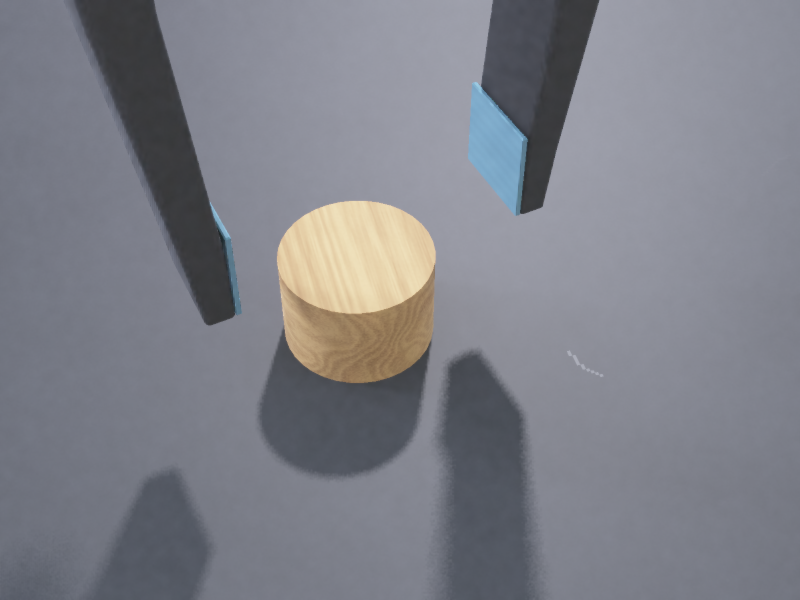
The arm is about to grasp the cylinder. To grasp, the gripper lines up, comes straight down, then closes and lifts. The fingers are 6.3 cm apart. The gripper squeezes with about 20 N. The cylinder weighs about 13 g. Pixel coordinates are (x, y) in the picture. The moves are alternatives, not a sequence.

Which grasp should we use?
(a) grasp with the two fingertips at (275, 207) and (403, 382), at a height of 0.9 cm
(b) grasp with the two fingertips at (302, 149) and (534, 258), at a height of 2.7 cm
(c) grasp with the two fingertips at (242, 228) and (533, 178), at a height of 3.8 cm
(a)
